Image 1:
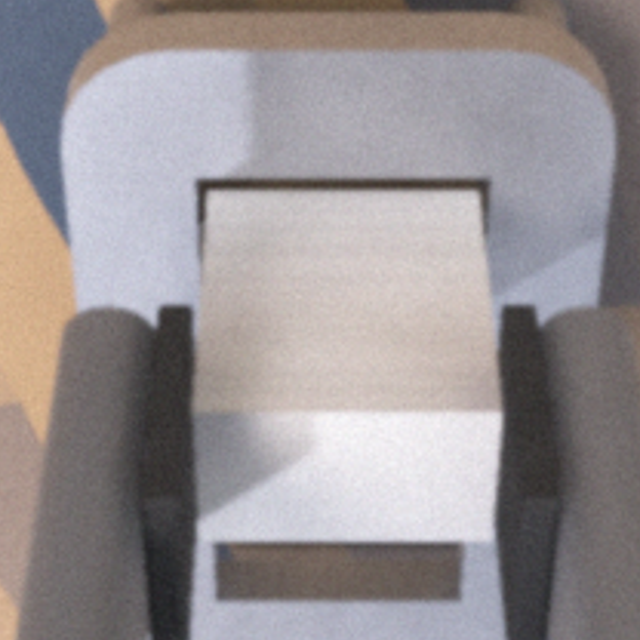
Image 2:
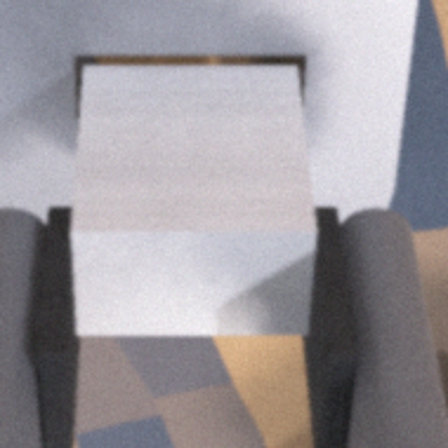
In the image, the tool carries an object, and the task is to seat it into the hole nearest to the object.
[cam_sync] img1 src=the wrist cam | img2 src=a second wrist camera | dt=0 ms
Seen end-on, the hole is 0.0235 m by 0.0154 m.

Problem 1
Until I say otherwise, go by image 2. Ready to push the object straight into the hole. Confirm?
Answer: Yes. It's lined up and straight, so guide it straight in.

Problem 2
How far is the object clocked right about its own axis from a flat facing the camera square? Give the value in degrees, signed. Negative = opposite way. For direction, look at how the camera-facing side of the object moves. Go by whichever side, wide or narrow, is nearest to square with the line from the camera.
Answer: +1

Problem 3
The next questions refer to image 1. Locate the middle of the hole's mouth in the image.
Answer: (342, 250)

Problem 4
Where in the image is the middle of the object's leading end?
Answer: (342, 253)

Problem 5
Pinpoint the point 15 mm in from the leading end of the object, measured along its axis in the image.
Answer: (344, 385)

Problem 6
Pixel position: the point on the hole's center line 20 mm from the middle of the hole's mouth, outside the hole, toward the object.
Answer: (345, 430)

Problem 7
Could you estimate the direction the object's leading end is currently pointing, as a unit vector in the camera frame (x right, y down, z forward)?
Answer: [0.00, -0.60, 0.80]

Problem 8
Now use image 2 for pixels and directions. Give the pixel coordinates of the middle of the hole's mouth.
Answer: (189, 114)

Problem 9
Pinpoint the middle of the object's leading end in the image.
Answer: (189, 116)

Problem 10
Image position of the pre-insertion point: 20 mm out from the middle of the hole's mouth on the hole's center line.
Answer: (192, 248)

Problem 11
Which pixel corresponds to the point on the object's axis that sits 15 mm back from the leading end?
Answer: (191, 215)

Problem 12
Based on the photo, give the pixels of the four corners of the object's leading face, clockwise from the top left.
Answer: (83, 65), (297, 65), (290, 165), (87, 165)

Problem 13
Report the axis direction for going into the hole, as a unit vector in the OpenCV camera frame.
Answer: [0.00, -0.60, 0.80]

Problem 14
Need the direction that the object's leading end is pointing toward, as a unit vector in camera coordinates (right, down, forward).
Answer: [0.00, -0.60, 0.80]

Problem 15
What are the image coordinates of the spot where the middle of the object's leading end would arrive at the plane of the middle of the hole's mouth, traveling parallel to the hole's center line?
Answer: (189, 114)

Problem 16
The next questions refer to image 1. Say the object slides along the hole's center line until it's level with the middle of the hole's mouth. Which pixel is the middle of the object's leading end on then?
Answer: (342, 250)
